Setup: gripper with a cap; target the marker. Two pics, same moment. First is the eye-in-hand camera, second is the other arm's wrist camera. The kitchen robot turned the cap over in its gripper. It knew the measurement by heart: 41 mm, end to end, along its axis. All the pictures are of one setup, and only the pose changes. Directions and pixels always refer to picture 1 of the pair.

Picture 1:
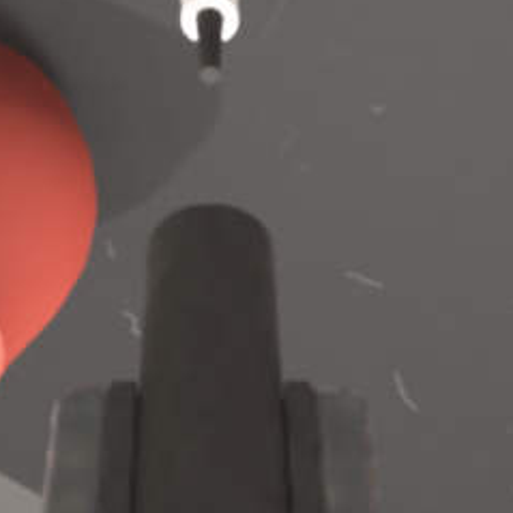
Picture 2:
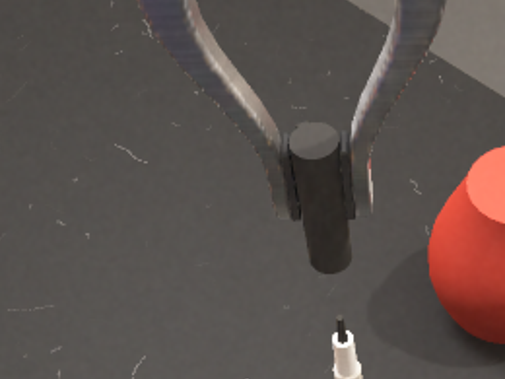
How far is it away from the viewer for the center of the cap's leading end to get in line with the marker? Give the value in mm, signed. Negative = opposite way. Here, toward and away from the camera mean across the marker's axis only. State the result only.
0
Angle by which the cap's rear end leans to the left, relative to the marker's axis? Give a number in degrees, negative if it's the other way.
0
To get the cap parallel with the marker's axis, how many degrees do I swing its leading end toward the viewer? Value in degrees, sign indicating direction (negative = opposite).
0
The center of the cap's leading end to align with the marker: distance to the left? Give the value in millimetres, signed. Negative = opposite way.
0
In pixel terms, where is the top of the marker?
(209, 75)

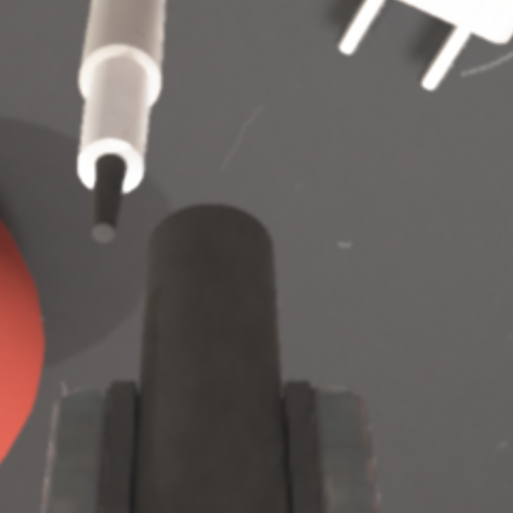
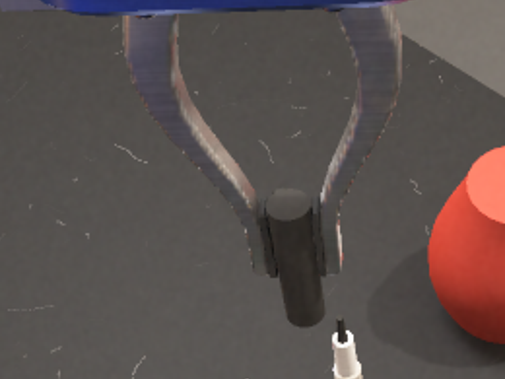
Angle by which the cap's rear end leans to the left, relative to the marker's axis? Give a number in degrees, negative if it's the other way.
0
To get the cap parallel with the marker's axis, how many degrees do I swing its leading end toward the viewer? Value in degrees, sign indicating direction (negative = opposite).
-5
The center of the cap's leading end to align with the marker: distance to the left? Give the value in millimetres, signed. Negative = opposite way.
+9
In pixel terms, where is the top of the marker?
(103, 233)

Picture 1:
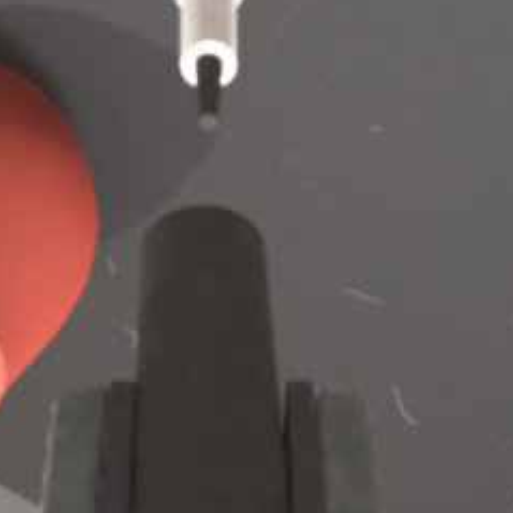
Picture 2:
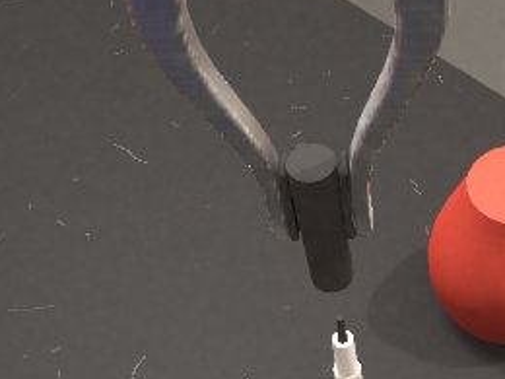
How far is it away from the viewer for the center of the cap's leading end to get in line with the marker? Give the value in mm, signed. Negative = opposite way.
+5
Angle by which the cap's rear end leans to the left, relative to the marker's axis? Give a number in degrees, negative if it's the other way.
-1
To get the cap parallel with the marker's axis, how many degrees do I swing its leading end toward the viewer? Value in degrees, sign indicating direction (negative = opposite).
+1
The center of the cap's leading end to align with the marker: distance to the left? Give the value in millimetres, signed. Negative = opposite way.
-1
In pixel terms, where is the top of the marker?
(208, 122)
